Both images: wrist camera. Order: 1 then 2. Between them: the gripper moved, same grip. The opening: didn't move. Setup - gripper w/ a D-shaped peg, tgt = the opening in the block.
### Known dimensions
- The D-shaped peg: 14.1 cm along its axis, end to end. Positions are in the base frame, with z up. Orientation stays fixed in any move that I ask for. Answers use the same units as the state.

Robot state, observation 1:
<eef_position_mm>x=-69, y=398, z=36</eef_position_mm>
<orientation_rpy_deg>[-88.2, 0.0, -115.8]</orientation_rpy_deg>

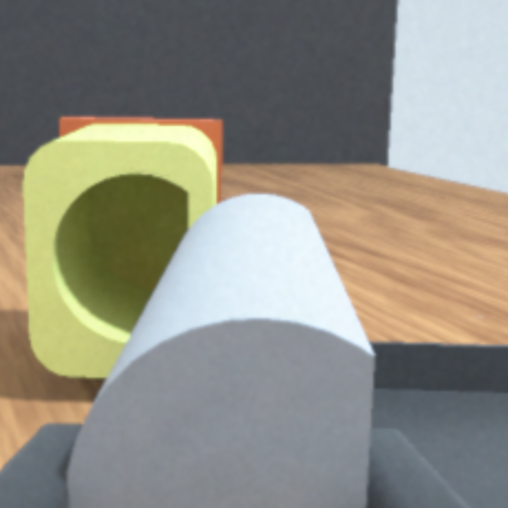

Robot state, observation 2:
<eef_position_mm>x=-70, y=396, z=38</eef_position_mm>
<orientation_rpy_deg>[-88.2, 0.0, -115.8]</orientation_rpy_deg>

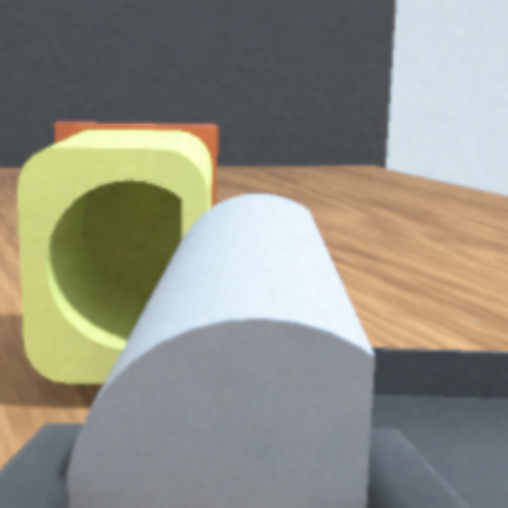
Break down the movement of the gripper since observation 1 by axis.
x=-1, y=-2, z=2
